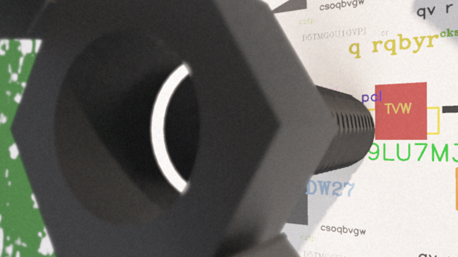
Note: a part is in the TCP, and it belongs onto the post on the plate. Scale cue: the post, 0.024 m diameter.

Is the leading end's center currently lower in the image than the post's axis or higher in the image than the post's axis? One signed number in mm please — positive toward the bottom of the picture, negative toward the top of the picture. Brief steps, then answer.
Leading end at [208, 128], post at [213, 128]
Gap along the axis ≈ 1.5 mm
Pushed straight on, it lands at [213, 128]
Its miss has a component of 0.1 px toward the bottom of the picture
Scale that way ≈ 5.89 px/mm
Offset = 0.1 / 5.89 = 0.0 mm
Final answer: 0.0

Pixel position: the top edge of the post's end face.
[214, 64]

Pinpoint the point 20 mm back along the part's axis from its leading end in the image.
[121, 127]

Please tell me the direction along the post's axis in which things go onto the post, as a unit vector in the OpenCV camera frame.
[0.48, 0.00, 0.88]

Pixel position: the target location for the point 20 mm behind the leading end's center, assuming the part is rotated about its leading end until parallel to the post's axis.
[121, 127]
